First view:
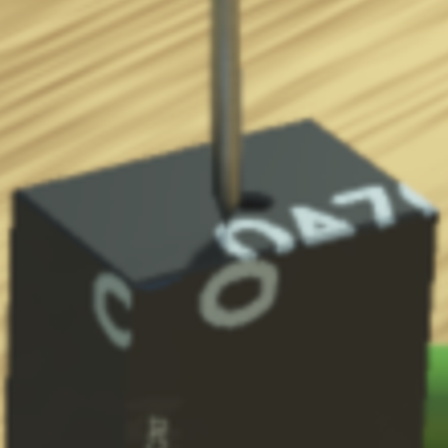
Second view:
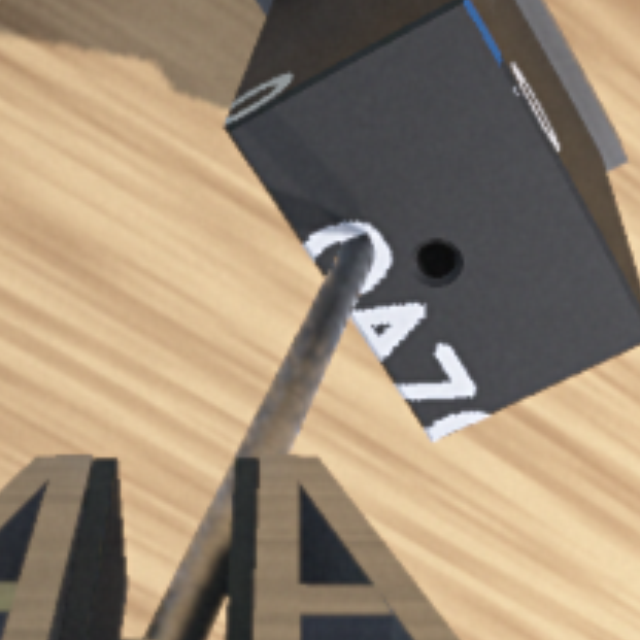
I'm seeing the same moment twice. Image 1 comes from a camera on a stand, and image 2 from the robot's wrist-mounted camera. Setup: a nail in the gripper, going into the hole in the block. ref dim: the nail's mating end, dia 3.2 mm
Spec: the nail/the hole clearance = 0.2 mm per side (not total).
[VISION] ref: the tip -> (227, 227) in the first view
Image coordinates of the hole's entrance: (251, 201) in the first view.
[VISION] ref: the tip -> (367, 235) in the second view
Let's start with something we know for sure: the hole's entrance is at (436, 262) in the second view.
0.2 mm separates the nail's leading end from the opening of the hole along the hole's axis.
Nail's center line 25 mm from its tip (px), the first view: (224, 22)
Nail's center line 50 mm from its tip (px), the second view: (227, 527)
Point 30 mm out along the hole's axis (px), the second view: (437, 436)
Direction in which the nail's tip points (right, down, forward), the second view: [0.23, -0.53, 0.82]
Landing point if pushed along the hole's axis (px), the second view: (367, 234)
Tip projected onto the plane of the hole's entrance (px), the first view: (227, 229)
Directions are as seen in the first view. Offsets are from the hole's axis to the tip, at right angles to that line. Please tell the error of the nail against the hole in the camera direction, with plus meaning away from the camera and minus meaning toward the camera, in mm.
-6 mm
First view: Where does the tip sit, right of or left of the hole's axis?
Left
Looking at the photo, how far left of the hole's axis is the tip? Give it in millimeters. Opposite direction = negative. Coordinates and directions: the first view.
2
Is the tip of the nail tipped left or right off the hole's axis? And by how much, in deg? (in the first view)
Right, 2.8°
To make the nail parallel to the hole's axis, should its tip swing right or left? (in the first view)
Left
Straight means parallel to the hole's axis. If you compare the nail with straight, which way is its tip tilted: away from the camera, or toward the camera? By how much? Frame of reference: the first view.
Away from the camera, 7.4 degrees
